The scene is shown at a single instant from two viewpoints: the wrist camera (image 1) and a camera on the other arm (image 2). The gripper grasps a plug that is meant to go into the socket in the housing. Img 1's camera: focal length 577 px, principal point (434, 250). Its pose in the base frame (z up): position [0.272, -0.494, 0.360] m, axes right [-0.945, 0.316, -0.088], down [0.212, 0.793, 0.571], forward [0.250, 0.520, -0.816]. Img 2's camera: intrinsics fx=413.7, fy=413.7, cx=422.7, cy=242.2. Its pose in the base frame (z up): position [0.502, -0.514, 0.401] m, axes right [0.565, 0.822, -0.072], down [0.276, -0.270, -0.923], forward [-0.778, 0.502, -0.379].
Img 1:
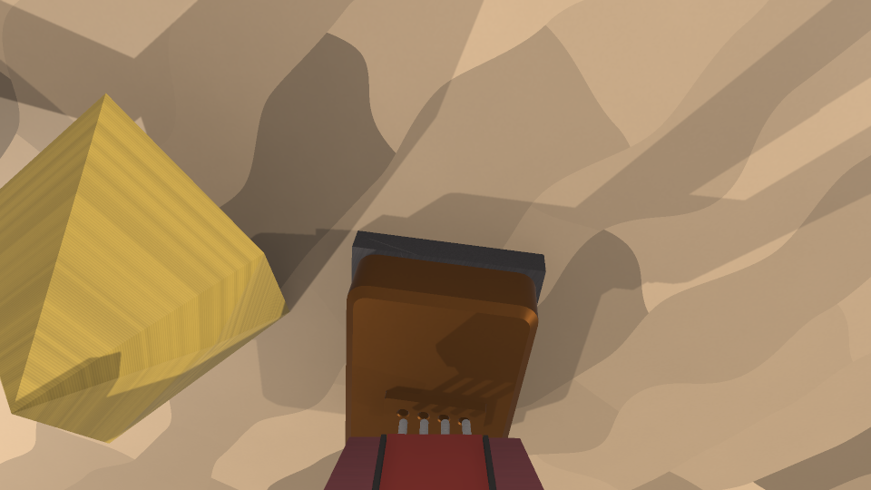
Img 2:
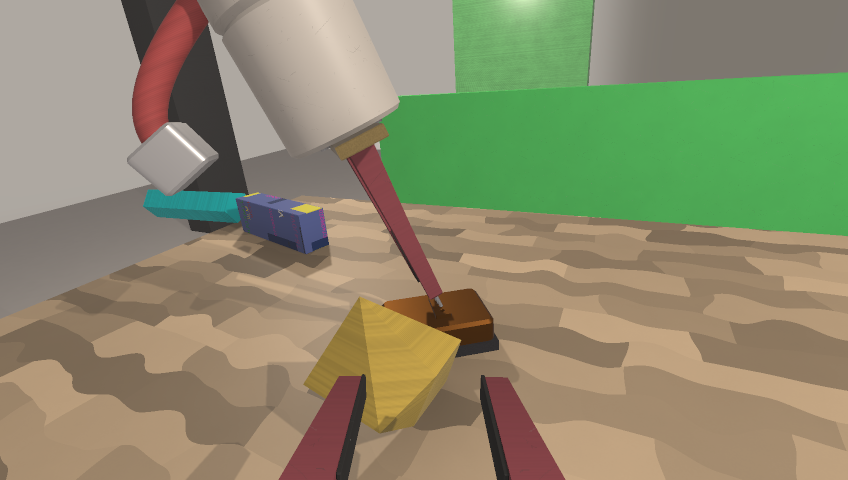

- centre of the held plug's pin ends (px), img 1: (434, 422)
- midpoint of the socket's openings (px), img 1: (433, 417)
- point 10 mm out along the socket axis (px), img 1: (429, 452)
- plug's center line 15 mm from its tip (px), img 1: (434, 459)
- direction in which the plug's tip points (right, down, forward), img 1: [0.00, -0.25, 0.97]
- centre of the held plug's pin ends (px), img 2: (437, 301)
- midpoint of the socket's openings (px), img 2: (439, 304)
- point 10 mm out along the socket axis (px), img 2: (438, 290)
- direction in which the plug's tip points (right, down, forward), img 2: [0.42, 0.83, 0.36]
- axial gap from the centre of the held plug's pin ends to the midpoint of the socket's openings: 2.2 mm
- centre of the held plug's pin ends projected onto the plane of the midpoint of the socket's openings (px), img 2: (437, 304)
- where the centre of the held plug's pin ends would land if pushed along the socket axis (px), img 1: (435, 415)
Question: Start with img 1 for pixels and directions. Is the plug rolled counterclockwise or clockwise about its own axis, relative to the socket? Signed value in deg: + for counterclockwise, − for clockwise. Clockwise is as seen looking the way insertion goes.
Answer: 6
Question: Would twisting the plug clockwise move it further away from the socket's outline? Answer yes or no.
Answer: No
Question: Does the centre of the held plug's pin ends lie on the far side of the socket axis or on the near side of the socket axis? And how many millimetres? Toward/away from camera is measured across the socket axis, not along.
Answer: 0.9 mm to the near side
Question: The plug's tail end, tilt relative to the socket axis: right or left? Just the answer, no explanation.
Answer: right
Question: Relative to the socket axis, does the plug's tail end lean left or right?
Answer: right
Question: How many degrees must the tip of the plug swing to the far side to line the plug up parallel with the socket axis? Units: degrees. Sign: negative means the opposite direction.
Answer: -21
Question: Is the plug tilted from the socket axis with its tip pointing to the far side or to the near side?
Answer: far side
